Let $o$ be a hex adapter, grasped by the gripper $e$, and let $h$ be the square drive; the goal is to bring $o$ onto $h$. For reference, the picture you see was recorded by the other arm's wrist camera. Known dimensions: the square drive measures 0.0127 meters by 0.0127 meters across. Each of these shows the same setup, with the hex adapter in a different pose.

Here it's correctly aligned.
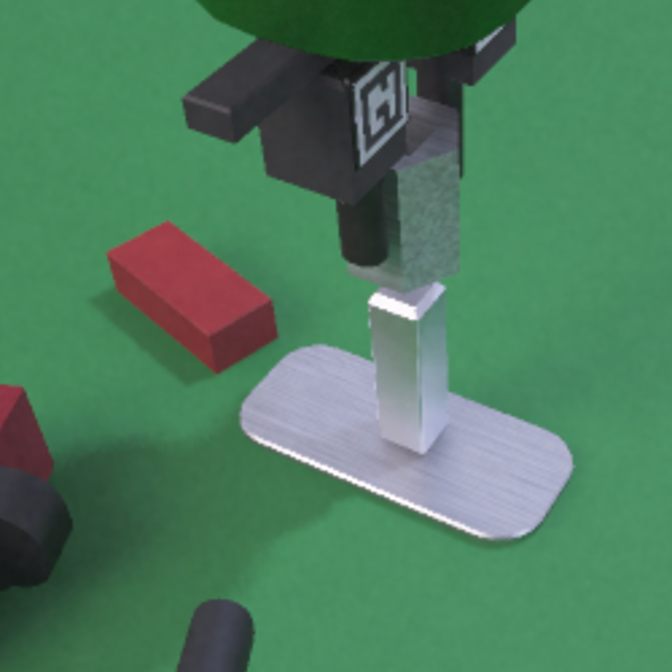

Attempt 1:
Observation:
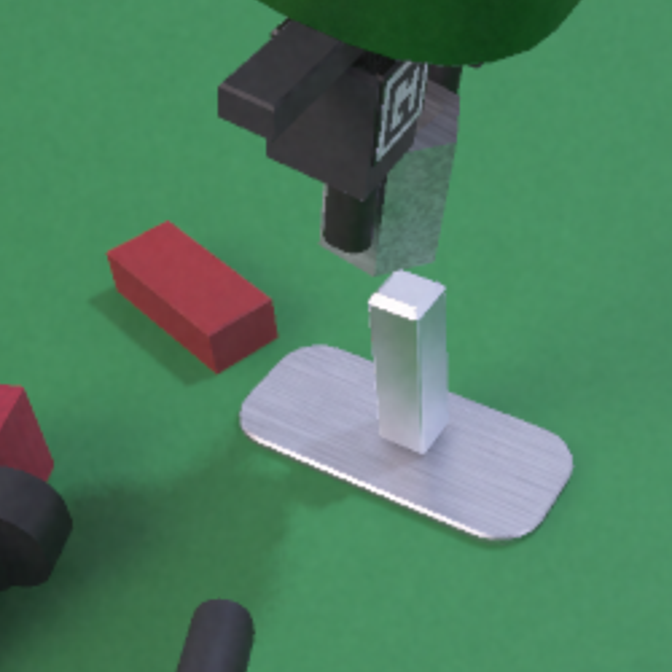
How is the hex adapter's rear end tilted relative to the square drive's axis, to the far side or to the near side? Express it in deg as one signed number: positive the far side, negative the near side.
-5

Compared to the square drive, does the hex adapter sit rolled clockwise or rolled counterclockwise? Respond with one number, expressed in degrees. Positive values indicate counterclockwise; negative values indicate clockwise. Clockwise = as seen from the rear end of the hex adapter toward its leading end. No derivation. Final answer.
-4
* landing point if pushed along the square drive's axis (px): [385, 302]
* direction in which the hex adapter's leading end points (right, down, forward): [-0.17, 0.60, 0.78]

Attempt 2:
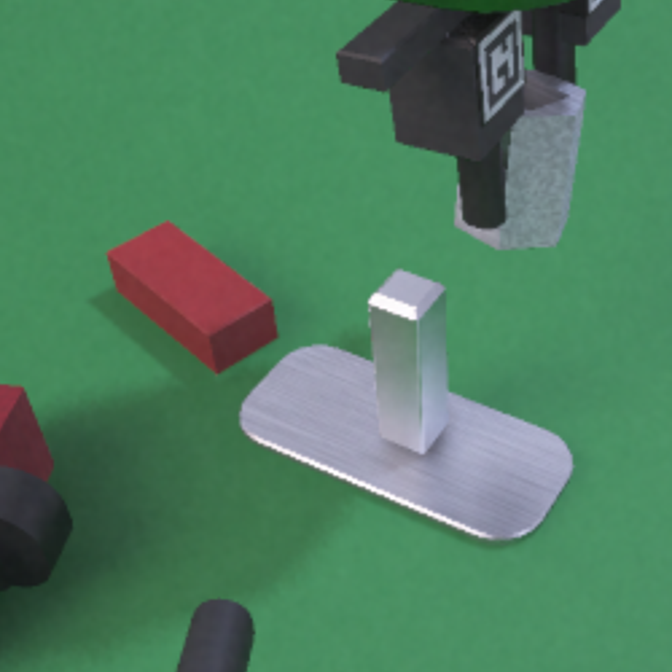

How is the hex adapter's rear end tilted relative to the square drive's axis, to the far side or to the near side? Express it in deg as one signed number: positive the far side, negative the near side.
9

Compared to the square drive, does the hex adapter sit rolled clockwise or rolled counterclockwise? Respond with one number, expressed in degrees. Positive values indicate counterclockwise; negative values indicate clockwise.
-16
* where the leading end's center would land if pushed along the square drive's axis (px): [511, 240]
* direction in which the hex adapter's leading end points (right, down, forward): [-0.09, 0.77, 0.63]

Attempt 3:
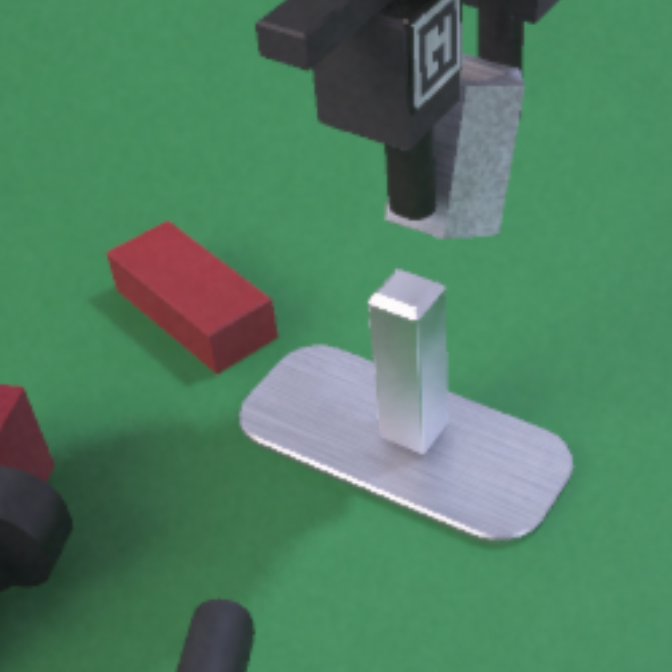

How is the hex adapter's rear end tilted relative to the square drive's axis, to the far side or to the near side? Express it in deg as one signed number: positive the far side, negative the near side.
17

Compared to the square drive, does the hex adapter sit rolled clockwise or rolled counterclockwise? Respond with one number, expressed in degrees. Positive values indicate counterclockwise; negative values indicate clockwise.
0
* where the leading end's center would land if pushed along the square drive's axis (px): [443, 282]
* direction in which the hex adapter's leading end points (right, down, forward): [-0.16, 0.85, 0.50]

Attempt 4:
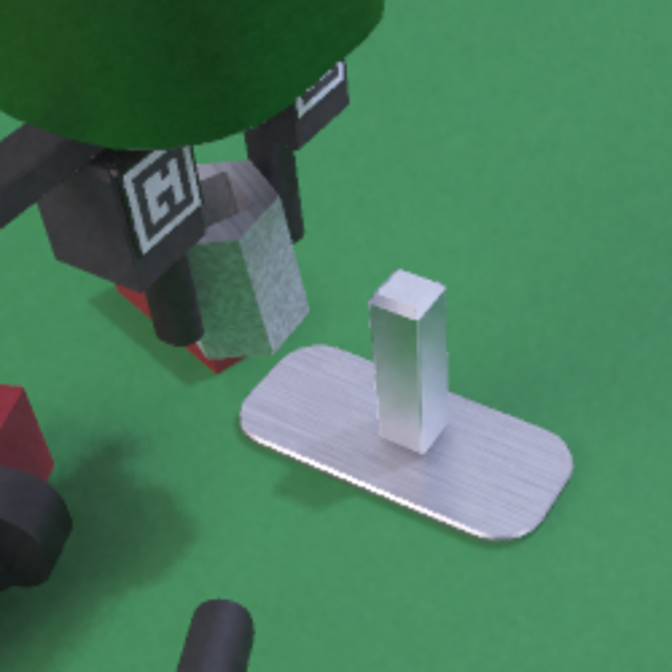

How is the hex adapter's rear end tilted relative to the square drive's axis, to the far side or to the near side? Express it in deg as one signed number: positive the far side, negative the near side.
-2

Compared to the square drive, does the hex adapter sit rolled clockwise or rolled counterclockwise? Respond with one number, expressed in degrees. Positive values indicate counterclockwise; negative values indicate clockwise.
-30
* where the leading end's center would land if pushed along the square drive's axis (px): [248, 331]
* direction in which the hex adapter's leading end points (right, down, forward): [0.07, 0.63, 0.78]

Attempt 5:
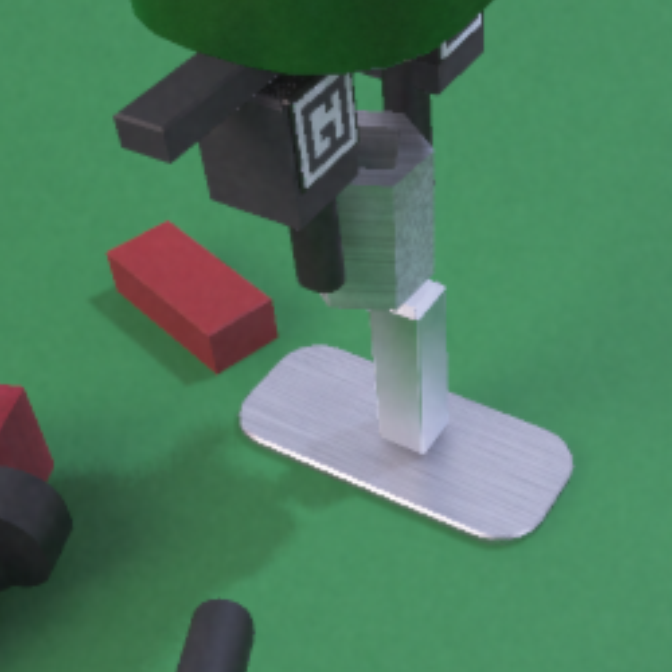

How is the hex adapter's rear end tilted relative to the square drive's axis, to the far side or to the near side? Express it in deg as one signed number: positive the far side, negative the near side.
-1

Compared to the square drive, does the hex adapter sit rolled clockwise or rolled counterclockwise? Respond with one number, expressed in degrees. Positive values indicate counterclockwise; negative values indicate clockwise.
26
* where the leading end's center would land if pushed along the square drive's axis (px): [372, 316]
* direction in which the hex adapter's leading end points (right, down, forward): [-0.04, 0.65, 0.75]

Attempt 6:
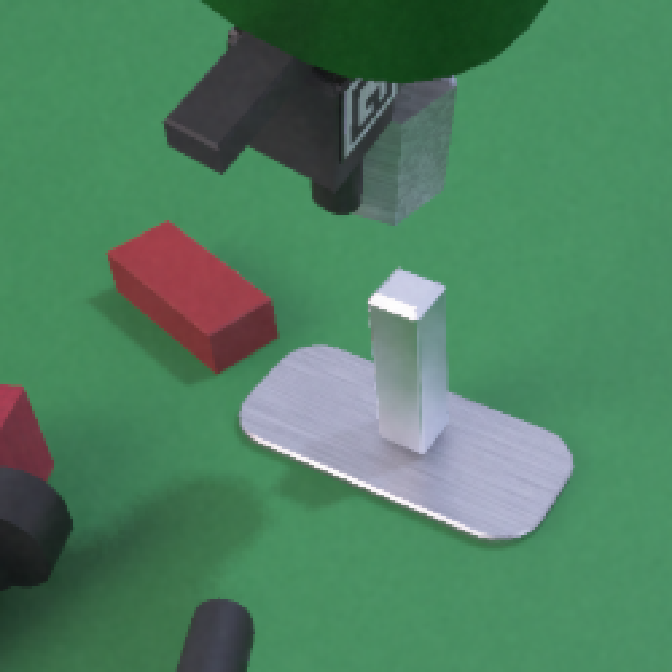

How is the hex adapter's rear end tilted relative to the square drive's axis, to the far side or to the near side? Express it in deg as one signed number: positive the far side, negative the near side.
-17

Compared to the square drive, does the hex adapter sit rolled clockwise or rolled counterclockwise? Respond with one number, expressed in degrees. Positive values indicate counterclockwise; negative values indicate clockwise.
14
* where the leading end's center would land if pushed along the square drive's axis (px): [387, 287]
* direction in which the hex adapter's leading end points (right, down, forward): [-0.12, 0.42, 0.90]

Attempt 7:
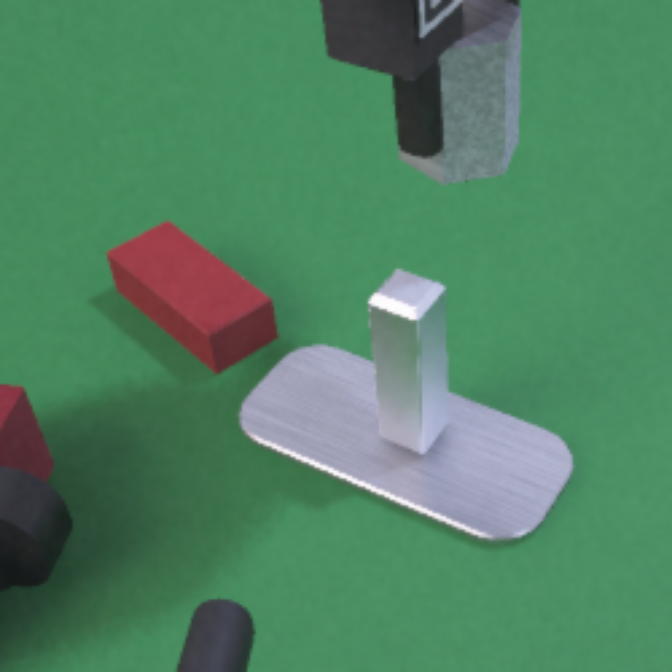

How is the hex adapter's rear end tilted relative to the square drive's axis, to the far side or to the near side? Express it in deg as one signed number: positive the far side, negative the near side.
1

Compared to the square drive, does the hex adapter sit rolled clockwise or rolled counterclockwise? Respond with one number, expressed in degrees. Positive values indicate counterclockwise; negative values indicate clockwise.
-16
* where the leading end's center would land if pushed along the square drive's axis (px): [460, 228]
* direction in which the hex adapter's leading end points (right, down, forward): [0.00, 0.68, 0.73]
